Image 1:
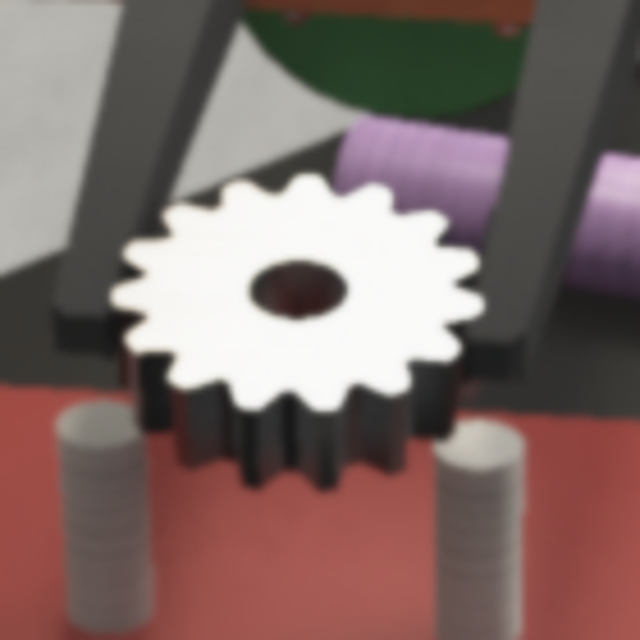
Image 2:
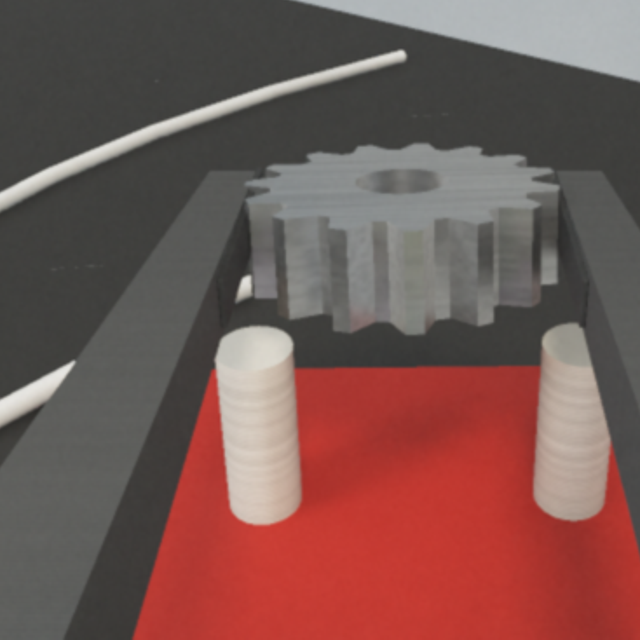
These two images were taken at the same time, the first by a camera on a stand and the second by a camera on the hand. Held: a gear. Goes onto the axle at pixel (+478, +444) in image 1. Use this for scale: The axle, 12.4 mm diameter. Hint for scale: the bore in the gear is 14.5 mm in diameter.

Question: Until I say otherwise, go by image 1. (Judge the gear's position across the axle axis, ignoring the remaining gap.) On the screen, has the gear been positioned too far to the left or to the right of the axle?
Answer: It has been positioned too far to the left.

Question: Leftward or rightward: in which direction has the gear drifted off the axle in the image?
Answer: Leftward

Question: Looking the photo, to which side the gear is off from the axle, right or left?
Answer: Left

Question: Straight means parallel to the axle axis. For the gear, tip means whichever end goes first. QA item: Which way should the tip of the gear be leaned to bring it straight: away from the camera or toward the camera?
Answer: The tip should be leaned 9° toward the camera.

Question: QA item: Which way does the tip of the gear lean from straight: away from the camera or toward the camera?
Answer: The tip leans 9° away from the camera.

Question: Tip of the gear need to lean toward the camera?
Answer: Yes

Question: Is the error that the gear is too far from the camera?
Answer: No

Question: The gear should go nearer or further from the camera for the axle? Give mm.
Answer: Further, 1 mm.
